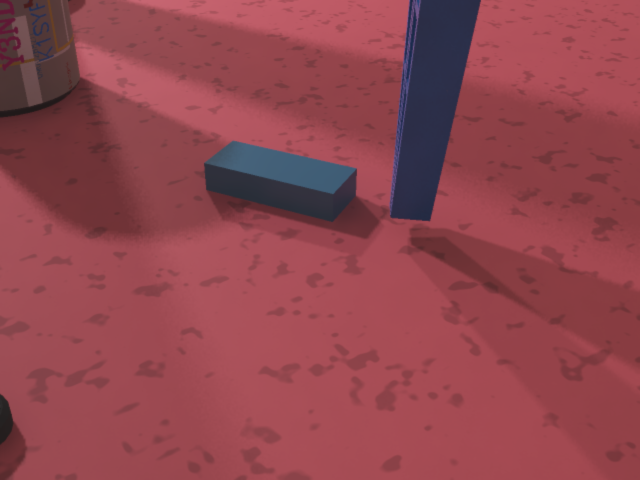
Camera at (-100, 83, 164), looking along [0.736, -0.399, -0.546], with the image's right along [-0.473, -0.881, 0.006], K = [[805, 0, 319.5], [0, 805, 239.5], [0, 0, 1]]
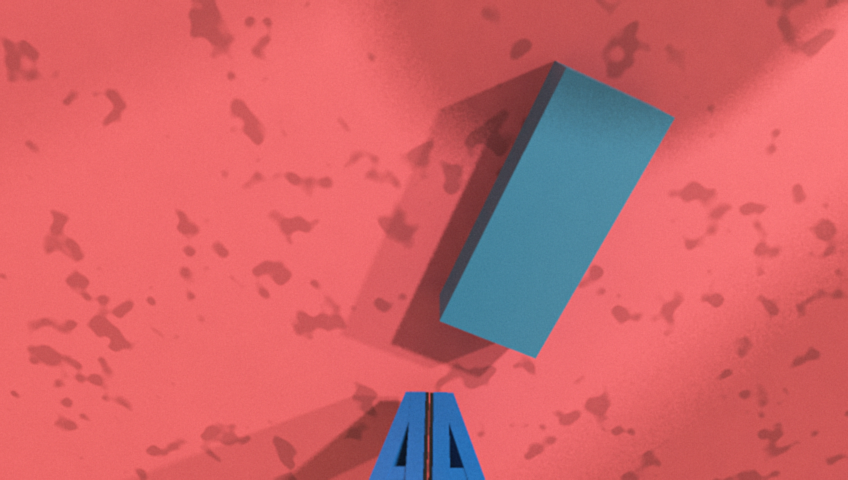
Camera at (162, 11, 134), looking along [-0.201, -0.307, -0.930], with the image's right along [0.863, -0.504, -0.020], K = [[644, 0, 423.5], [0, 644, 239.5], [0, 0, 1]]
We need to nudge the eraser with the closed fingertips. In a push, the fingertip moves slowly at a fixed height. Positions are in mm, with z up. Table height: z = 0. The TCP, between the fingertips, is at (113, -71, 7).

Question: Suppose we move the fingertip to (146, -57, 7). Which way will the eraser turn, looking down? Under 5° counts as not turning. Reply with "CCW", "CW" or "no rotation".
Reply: CCW
